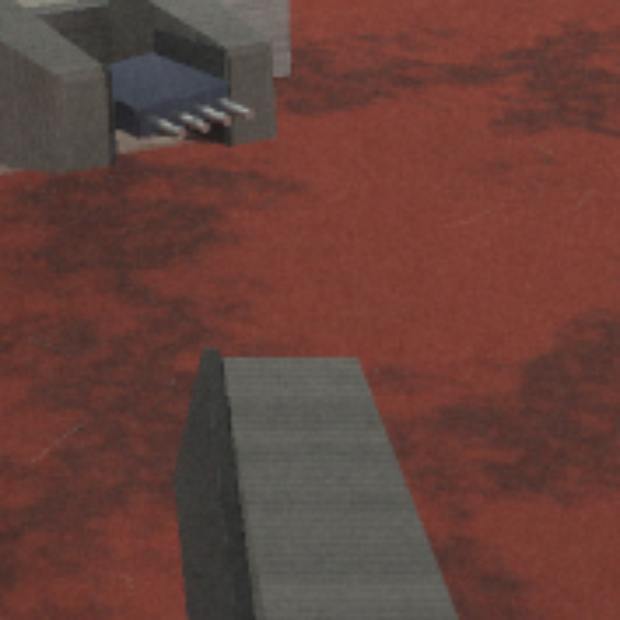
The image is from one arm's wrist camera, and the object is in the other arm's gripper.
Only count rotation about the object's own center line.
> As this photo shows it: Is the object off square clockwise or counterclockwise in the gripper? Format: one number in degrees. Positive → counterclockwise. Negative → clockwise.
5

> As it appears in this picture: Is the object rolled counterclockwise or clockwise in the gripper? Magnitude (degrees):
Counterclockwise, 5°

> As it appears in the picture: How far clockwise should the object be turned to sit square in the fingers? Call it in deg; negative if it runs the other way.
5
